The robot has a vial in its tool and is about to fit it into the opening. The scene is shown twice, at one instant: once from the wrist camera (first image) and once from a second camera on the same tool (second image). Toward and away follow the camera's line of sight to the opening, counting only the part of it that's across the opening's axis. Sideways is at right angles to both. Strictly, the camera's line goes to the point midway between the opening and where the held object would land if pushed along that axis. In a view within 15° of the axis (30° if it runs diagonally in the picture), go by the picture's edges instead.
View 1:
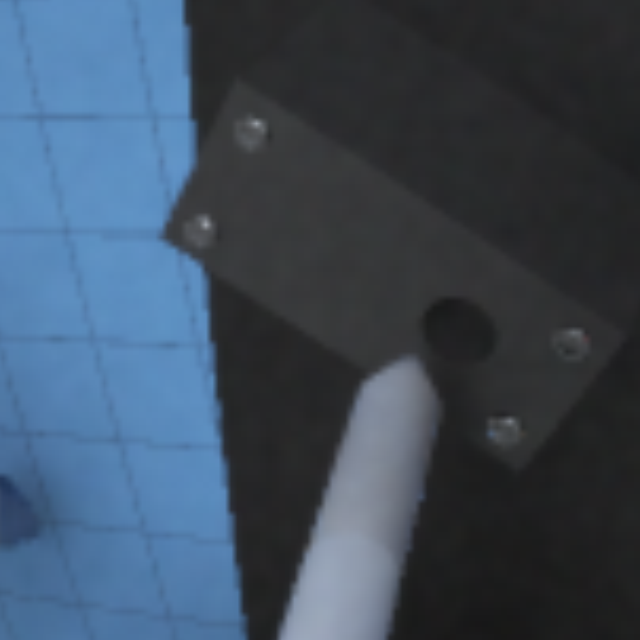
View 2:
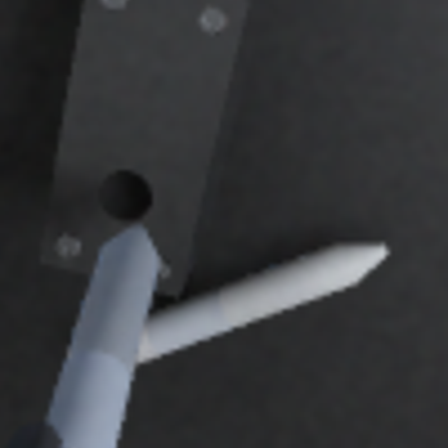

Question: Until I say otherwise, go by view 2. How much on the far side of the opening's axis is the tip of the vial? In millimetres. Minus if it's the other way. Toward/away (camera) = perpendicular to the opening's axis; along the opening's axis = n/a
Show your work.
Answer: View 2: tip at [138, 231], opening at [125, 196]
View 1: tip at [411, 365], opening at [459, 331]
Let g be the gap along the axis, d the offset away from view 2's camera, and s the offset to the right in view 2
s ≈ 5.4 mm
In view 2 it looks 4.0 mm out along the axis: 0.43 g + 0.9 d - 0.03 s = 4.0
In view 1 it looks 6.6 mm out along the axis: 0.59 g + 0.29 d - 0.76 s = 6.6
Solving: g = 20.7 mm, d = -5.3 mm
Answer: -5.3
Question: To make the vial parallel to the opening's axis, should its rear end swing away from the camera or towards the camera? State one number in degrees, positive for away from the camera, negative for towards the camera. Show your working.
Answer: If it were straight, the vial would be seen about 27° from end-on
It's seen about 34° from end-on
Its rear end leans 34 - 27 = 7° away from the camera, so its tip points towards the camera
Answer: -7
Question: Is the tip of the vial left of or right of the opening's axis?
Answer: Right
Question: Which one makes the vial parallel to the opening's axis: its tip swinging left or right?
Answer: Right
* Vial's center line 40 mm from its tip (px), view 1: [350, 575]
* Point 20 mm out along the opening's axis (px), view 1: [411, 411]
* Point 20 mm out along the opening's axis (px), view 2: [99, 237]
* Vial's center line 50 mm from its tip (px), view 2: [82, 426]
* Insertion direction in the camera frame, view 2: [0.07, -0.53, 0.84]
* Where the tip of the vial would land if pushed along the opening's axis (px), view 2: [162, 189]
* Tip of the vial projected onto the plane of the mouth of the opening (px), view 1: [462, 285]
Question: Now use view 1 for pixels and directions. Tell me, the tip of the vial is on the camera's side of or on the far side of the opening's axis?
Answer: Camera's side
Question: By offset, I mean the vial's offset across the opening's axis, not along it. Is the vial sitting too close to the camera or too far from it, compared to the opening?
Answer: Too close
